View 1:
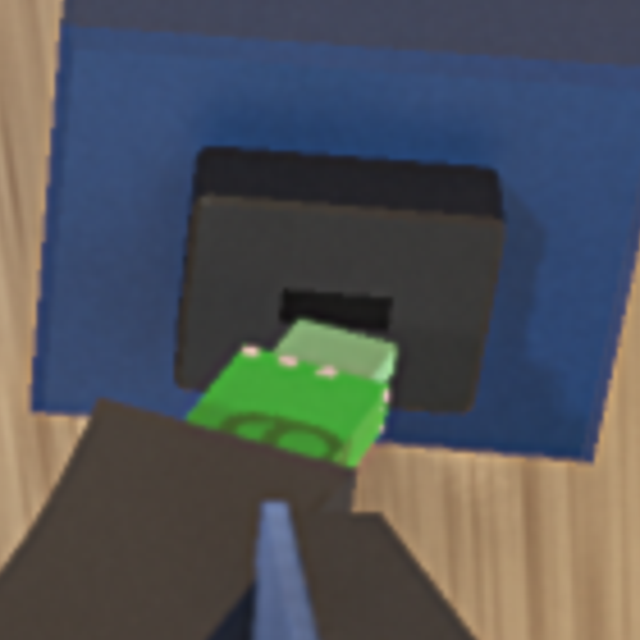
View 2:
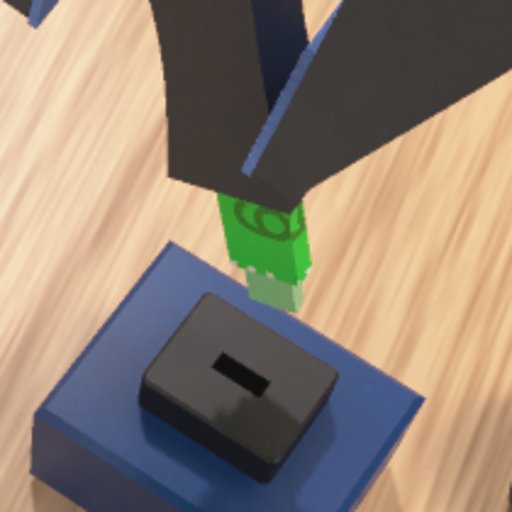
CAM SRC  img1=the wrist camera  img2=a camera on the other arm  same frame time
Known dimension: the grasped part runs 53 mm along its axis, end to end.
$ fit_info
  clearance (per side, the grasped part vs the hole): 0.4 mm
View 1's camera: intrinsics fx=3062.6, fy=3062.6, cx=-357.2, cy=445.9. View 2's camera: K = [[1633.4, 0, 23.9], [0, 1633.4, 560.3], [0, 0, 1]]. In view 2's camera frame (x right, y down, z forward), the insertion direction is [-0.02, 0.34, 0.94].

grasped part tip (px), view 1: (346,344)
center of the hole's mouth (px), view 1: (335,310)
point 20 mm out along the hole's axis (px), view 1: (340,515)
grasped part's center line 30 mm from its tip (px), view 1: (132,620)
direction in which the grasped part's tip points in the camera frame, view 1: [0.51, -0.46, 0.73]
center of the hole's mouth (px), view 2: (241,374)
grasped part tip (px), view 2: (276,301)
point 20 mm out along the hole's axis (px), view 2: (271,281)
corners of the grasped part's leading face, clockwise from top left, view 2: (257,288), (304,304), (296,314), (249,298)
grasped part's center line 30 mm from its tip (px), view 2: (237,69)
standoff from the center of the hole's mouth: 10.0 mm
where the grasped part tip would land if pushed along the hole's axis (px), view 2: (261,346)
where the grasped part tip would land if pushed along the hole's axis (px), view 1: (344,248)
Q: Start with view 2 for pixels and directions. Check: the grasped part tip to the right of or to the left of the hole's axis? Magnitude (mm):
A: right, 1.2 mm
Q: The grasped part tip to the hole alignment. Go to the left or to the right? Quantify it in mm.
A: left, 1.2 mm
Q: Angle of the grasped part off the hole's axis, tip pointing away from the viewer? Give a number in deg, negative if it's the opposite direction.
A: -9
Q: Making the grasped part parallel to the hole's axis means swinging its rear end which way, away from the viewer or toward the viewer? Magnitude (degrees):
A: toward, 9°
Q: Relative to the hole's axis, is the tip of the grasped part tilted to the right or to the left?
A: right
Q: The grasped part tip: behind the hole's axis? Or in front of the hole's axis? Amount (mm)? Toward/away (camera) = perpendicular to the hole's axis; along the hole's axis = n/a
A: behind, 4.0 mm
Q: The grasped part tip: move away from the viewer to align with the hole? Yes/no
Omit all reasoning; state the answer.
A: no
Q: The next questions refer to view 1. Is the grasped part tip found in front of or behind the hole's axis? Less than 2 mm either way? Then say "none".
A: in front
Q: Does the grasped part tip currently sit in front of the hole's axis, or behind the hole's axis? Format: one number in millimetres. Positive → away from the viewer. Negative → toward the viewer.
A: -4.2
